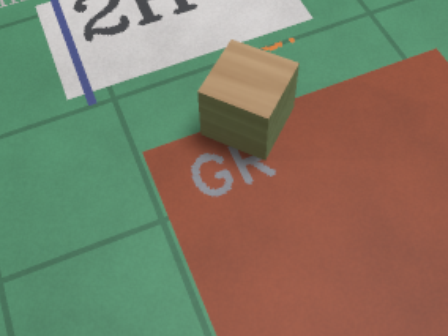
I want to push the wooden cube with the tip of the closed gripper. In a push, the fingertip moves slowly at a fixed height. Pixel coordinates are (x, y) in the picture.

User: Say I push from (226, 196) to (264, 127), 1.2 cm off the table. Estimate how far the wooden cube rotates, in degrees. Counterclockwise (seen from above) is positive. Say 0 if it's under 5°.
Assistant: 20
